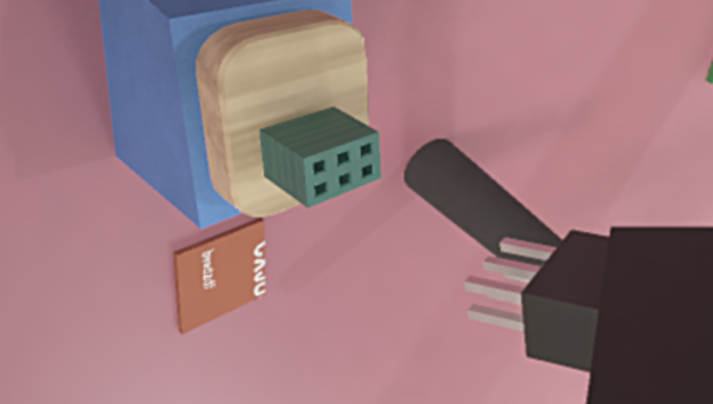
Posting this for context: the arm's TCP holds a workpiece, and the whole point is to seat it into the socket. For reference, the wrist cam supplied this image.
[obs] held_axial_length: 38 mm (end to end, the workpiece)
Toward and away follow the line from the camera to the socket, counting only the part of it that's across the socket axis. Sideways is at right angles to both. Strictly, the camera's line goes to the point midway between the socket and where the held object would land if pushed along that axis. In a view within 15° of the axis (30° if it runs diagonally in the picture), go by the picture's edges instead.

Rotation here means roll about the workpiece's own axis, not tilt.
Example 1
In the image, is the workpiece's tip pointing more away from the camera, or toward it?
Away
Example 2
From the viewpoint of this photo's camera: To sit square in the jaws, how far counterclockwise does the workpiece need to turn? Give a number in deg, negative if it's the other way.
0
